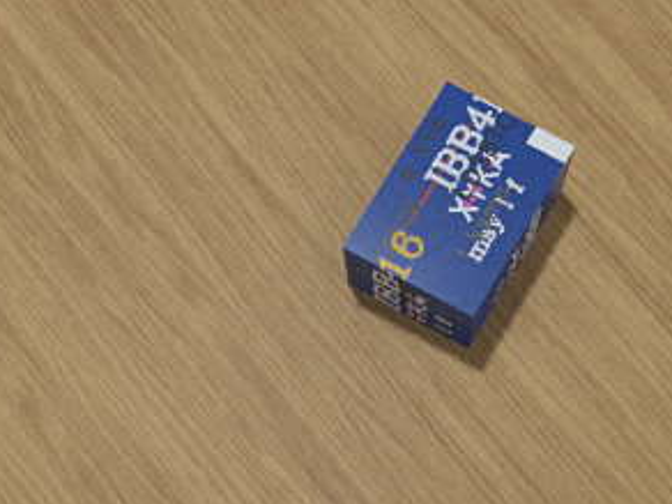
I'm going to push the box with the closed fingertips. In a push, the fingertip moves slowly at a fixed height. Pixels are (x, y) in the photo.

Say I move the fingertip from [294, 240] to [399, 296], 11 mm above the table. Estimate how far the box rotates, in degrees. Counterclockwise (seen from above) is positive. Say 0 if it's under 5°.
41
